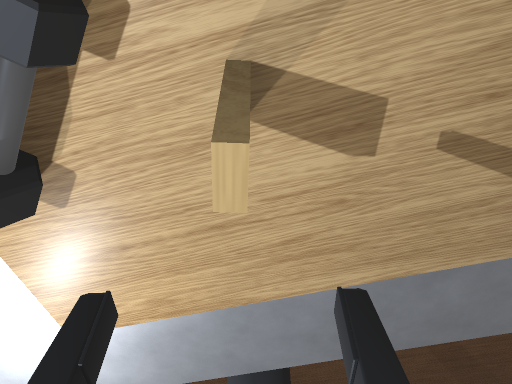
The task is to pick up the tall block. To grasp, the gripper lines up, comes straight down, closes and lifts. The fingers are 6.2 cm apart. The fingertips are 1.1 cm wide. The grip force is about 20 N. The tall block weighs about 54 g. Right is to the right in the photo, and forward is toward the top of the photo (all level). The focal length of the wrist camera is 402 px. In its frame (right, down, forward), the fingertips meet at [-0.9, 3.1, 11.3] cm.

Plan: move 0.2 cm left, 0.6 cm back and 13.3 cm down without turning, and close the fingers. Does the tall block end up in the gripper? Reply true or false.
true

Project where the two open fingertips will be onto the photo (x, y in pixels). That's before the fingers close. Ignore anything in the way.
[179, 120] and [289, 118]

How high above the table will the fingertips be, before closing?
8.3 cm

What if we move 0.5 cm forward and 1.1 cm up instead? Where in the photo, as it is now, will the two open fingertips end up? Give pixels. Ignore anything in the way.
[98, 324] and [344, 320]

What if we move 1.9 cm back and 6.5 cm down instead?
[164, 214] and [305, 211]

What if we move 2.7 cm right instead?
[209, 302] and [429, 298]

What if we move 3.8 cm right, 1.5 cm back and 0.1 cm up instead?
[249, 337] and [456, 334]

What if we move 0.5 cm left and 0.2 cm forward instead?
[95, 298] and [318, 294]

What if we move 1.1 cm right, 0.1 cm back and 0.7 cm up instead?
[147, 325] and [378, 321]

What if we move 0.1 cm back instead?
[114, 304] and [333, 301]
